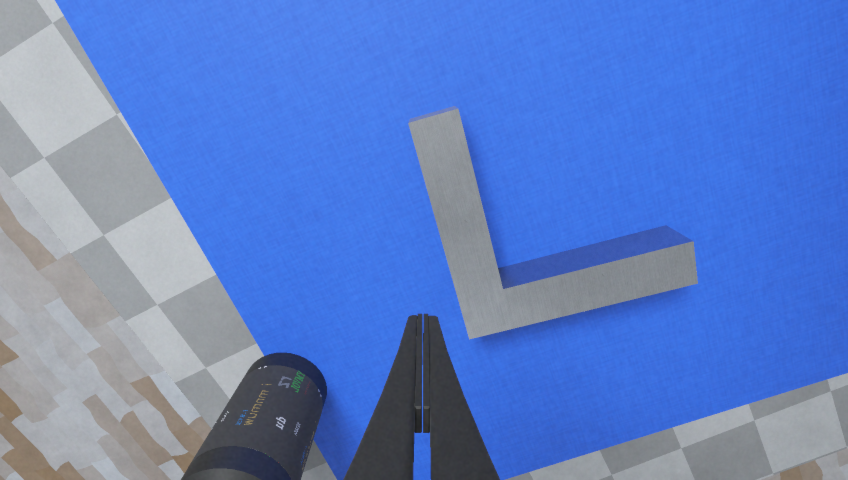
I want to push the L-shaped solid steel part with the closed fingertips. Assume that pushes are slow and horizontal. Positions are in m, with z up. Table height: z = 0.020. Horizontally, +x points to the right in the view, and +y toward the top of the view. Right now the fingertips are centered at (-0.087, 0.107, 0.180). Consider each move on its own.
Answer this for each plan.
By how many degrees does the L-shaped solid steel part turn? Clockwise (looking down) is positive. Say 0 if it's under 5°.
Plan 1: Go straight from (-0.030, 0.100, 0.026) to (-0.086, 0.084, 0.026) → -18
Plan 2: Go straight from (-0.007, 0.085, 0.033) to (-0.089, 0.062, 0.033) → 0
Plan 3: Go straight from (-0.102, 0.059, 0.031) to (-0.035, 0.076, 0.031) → 0
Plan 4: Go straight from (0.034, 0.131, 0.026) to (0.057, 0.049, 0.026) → 20
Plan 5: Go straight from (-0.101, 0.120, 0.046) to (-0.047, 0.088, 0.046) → 11
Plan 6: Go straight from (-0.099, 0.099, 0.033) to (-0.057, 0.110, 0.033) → 16
